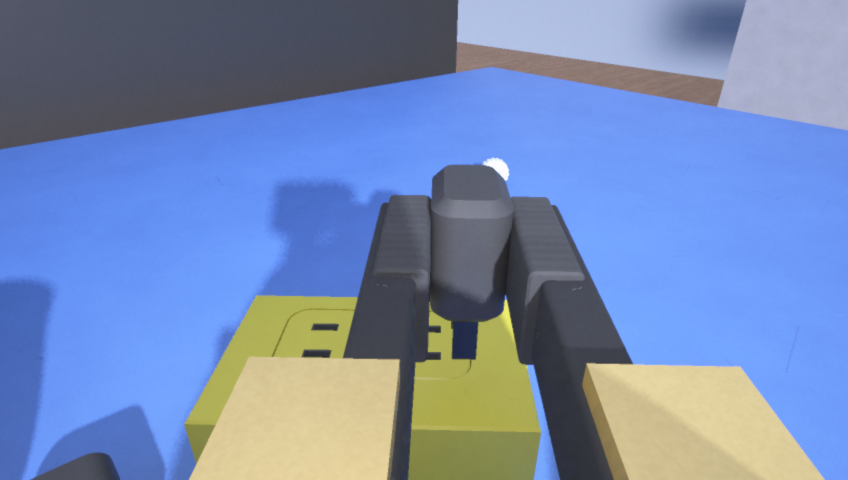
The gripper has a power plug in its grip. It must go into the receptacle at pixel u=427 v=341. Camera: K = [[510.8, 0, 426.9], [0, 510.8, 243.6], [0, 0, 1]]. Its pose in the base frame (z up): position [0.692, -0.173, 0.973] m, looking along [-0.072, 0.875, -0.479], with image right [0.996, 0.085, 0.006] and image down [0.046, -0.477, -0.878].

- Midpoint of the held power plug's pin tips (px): (462, 342)
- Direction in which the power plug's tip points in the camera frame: [-0.01, 0.88, 0.48]
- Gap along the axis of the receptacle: 11.5 mm
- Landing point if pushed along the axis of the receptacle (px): (461, 374)

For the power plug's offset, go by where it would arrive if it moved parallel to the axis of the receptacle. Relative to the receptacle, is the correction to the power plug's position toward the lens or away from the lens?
Away from the lens

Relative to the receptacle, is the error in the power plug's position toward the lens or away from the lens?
Toward the lens

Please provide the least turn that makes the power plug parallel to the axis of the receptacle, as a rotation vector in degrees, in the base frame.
[0, 0, 0]

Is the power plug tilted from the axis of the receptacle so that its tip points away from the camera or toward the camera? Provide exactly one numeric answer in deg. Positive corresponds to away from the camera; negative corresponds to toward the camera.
0

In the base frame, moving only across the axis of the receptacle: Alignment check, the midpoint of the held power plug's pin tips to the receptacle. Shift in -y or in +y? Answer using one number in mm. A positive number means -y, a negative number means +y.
-13.4

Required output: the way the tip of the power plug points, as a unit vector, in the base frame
[0.00, 0.00, -1.00]
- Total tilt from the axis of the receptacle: 0°
